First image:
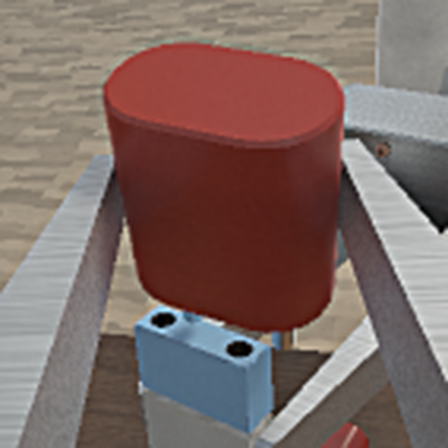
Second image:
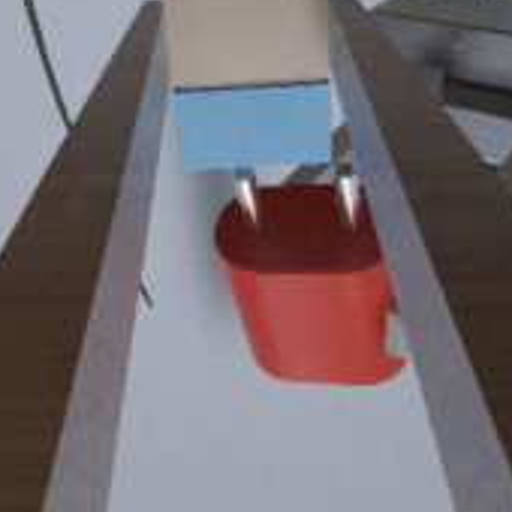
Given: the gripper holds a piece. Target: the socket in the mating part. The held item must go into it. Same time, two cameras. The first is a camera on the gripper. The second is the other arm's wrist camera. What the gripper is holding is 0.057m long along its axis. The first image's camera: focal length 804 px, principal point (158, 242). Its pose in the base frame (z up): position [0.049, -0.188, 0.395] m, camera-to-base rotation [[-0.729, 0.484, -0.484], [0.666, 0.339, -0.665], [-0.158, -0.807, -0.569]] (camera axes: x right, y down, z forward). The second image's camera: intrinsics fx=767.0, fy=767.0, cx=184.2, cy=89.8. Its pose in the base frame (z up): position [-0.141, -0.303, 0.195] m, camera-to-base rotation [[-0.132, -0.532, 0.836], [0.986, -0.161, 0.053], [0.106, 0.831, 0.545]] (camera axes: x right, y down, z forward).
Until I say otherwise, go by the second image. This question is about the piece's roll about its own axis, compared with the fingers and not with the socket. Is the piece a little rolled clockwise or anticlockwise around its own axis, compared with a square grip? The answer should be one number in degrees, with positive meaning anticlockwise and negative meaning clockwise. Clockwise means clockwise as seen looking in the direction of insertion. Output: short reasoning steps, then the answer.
Across its tip, its midline runs from (231, 171) to (355, 168)
Square in the fingers, that would run from (240, 153) to (348, 188)
So it's rolled about 25° clockwise
Final answer: -25

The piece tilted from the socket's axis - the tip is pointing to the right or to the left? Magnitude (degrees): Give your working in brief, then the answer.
Tip at (291, 170)
50 mm back along its center line: (325, 322)
If it were straight, that would be at (299, 365)
The difference has a component of 29.7 px to the right
At about 4.57 px/mm, that's 29.7 / 4.57 = 6.5 mm
Its rear end leans asin(6.5 / 50) = 7° that way, so its tip points to the left
Final answer: left, 7°

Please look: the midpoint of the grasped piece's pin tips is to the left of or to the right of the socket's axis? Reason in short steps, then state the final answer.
Tip at (291, 170), socket at (254, 155)
Gap along the axis ≈ 1.5 mm
Pushed straight in, it lands at (291, 163)
Its miss has a component of 36.2 px to the right
Scale that way ≈ 5.33 px/mm
Offset = 36.2 / 5.33 = 6.8 mm
Final answer: right

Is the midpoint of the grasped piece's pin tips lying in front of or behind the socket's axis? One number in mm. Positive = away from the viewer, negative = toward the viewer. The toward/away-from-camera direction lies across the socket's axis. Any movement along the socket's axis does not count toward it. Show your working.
The second image: tip at (291, 170), socket at (254, 155)
The first image: tip at (237, 329), socket at (200, 333)
Let g be the gap along the axis, d the offset away from the second image's camera, and s the offset to the right in the second image
s ≈ 6.8 mm
In the second image it looks 3.1 mm out along the axis: 0.85 g - 0.52 d + 0.01 s = 3.1
In the first image it looks 7.4 mm across the axis (right is positive): -0.6 d + 0.8 s = 7.4
Solving: g = 1.6 mm, d = -3.3 mm
Final answer: -3.3

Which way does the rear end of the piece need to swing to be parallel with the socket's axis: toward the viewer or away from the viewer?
toward

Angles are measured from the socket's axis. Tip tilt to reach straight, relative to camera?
13° away from the camera.

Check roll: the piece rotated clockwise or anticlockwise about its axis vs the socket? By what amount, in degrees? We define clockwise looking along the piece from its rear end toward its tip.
anticlockwise, 10°

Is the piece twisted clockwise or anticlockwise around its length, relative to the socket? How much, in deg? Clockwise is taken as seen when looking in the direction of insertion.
anticlockwise, 10°
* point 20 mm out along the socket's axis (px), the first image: (193, 248)
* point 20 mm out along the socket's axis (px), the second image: (260, 239)
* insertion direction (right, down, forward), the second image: [-0.09, -0.89, -0.44]
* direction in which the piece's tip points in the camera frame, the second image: [-0.24, -0.76, -0.61]
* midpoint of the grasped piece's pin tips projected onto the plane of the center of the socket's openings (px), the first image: (237, 335)
